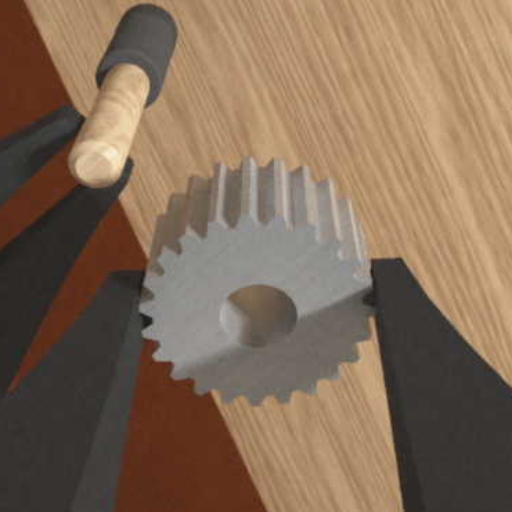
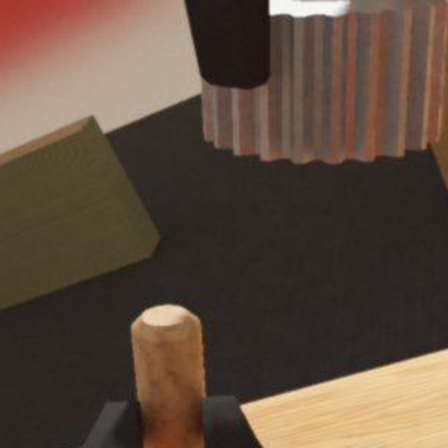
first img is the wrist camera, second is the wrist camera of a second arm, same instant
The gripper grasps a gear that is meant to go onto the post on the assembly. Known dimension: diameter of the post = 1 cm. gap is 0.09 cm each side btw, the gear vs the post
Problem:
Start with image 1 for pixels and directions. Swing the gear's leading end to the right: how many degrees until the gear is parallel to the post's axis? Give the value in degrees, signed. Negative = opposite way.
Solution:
0.6
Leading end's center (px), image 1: [259, 250]
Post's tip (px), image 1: [93, 168]
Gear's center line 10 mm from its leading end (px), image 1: [258, 283]
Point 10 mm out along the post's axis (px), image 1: [83, 193]
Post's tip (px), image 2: [165, 315]
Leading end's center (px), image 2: [321, 129]
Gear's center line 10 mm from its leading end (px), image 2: [322, 62]
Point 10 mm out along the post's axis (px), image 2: [159, 250]
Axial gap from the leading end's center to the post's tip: 20.6 mm
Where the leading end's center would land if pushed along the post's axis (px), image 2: [321, 256]
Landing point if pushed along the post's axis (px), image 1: [260, 194]
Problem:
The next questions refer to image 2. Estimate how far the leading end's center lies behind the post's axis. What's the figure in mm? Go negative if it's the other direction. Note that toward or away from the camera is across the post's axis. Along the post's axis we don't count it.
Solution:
20.1
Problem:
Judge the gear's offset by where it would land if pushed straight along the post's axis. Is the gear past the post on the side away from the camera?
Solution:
Yes
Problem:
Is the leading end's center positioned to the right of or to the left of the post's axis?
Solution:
Right
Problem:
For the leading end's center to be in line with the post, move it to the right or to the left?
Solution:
Left
